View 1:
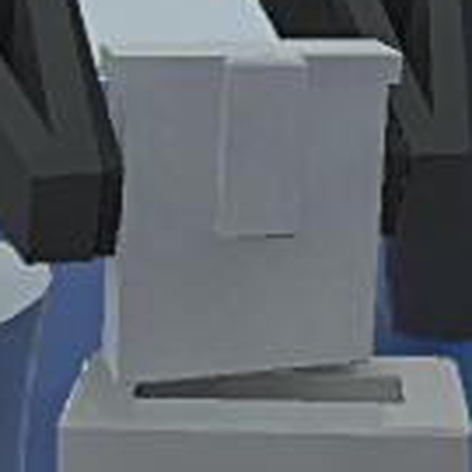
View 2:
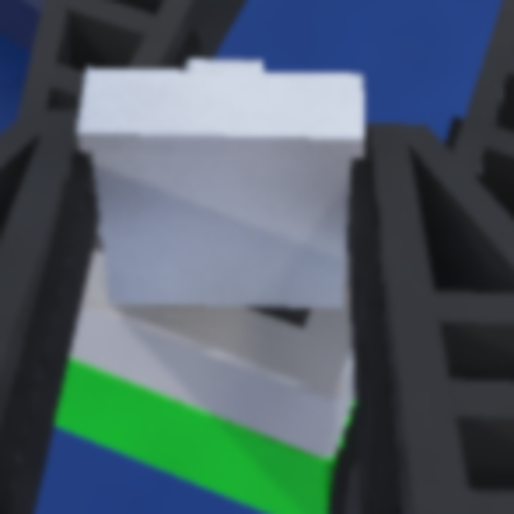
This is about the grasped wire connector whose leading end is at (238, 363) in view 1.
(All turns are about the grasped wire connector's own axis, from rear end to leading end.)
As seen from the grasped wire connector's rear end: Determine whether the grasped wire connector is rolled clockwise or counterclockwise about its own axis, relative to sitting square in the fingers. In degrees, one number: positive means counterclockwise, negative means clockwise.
0
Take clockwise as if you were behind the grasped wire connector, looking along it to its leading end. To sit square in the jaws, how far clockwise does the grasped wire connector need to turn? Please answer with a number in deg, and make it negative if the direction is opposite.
0
